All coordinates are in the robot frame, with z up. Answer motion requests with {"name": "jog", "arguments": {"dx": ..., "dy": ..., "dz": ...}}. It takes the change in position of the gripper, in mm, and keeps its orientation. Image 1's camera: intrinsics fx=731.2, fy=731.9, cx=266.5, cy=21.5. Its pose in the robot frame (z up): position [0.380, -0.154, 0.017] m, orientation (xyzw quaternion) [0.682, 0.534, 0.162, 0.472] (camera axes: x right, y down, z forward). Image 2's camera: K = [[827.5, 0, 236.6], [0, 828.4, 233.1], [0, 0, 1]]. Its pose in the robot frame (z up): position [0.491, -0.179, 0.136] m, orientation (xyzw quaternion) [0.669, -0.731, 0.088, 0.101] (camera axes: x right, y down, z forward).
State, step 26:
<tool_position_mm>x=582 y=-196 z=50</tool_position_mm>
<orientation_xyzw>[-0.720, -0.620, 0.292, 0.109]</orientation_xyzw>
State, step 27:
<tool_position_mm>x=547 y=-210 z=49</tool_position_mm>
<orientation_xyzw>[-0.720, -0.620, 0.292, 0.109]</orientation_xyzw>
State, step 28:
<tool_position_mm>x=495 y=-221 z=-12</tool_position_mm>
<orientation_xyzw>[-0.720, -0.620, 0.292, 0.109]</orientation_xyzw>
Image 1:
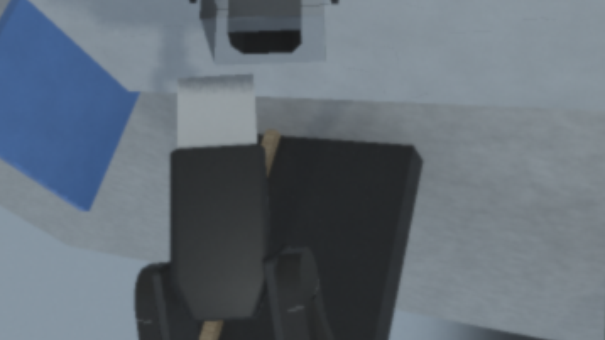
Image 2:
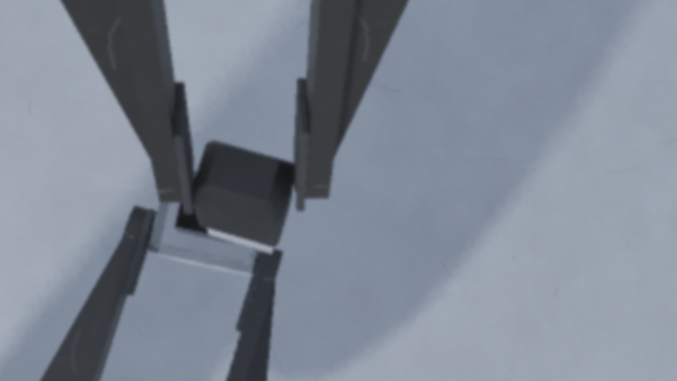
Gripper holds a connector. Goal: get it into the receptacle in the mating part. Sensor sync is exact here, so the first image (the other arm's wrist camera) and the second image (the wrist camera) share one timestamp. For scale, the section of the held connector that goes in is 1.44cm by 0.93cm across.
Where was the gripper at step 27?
x=547 y=-210 z=49

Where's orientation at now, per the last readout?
[-0.720, -0.620, 0.292, 0.109]

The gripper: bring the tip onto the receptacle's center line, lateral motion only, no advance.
{"name": "jog", "arguments": {"dx": 4, "dy": 8, "dz": -3}}

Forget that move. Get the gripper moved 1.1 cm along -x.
{"name": "jog", "arguments": {"dx": -11, "dy": 0, "dz": 0}}
